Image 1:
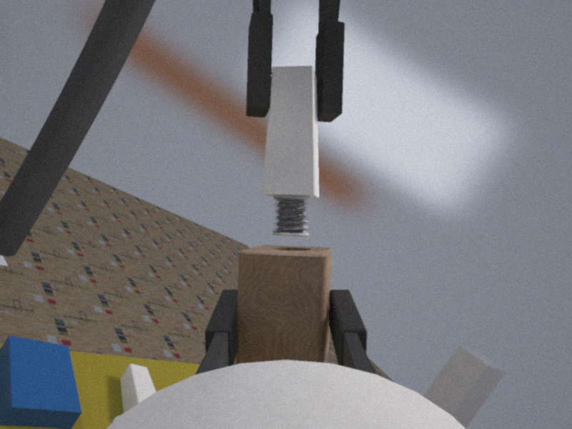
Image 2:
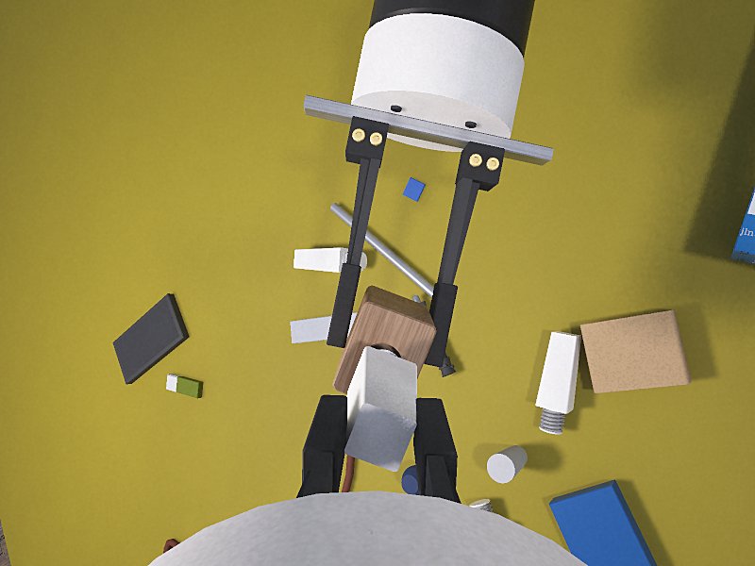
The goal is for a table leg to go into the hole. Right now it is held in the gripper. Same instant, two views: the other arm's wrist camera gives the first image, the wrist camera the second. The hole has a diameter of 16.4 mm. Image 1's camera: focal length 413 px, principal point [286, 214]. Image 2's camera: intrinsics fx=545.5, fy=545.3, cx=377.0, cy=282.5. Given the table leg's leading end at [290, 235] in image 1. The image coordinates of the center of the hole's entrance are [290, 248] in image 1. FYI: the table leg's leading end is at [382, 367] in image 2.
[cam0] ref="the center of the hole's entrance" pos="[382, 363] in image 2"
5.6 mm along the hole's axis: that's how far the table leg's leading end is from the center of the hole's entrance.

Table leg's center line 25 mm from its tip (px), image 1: [292, 175]
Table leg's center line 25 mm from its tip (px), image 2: [381, 388]
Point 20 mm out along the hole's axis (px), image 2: [382, 378]
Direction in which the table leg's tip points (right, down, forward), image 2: [0.02, -0.15, 0.99]
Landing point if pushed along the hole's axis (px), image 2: [382, 363]
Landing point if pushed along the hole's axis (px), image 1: [290, 248]

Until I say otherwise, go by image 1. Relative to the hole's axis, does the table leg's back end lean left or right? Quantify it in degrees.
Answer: 0 deg

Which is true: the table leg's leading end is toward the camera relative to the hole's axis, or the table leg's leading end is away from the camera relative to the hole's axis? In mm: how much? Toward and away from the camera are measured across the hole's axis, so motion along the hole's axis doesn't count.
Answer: 0.0 mm
